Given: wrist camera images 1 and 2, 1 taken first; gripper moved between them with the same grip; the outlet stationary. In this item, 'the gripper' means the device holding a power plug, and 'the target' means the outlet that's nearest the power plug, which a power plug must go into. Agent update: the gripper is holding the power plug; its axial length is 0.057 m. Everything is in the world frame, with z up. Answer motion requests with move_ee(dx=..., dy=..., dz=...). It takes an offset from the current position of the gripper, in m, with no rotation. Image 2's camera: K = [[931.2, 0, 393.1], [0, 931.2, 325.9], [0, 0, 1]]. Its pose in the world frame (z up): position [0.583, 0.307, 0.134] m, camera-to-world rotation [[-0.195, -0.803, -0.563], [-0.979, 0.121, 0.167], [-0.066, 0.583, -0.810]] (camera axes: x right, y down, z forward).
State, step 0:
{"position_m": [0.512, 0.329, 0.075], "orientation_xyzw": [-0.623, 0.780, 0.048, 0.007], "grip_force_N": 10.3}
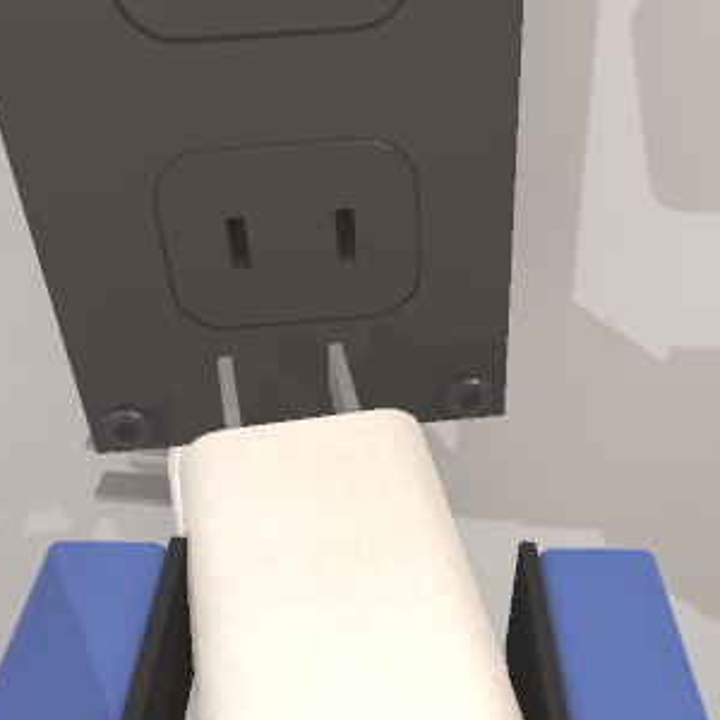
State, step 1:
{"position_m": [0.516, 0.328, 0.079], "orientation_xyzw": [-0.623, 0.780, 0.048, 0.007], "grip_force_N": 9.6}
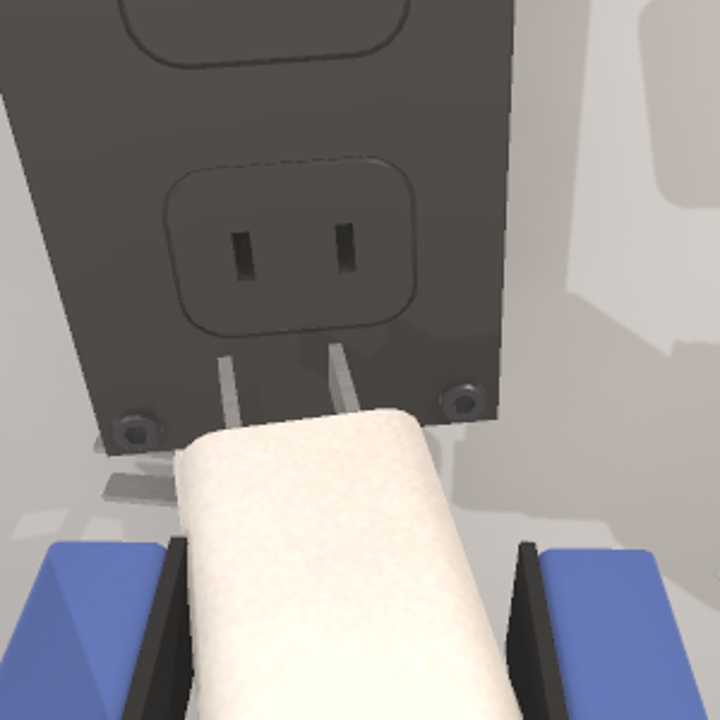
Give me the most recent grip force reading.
9.6 N

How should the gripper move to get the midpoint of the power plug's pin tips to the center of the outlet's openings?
move_ee(dx=0.007, dy=-0.002, dz=-0.014)
